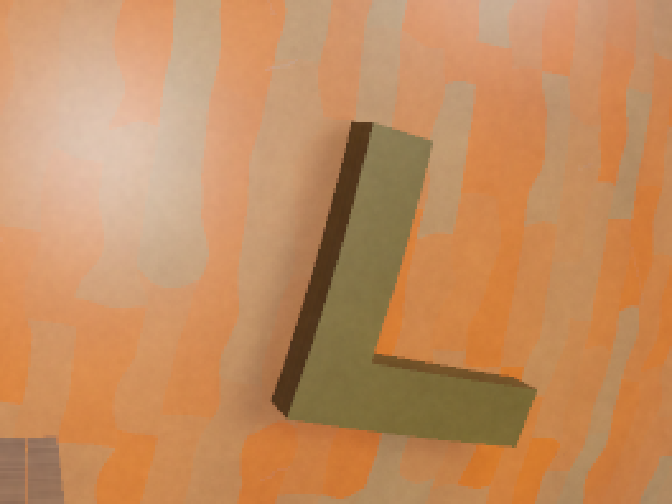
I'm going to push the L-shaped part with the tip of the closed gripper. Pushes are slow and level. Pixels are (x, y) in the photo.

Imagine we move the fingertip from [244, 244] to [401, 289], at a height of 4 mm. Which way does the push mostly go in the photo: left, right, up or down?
right

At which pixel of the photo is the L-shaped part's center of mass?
[395, 336]

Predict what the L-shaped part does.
It slides, and turns clockwise by about 15° (seen from above).
